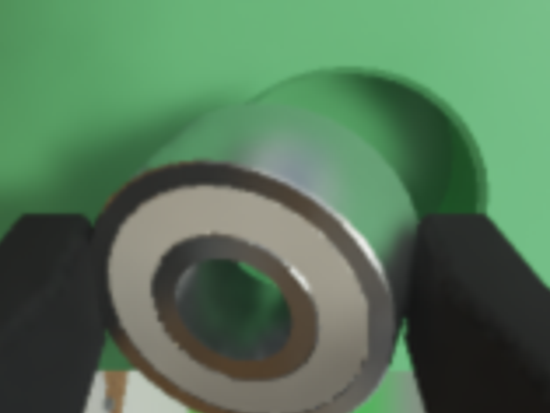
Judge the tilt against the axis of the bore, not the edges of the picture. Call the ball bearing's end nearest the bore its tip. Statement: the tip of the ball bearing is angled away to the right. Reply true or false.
true
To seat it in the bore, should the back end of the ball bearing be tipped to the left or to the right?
right
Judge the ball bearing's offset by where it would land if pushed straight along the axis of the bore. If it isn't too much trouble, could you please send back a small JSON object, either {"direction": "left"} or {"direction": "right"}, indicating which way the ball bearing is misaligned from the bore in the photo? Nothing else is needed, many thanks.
{"direction": "left"}
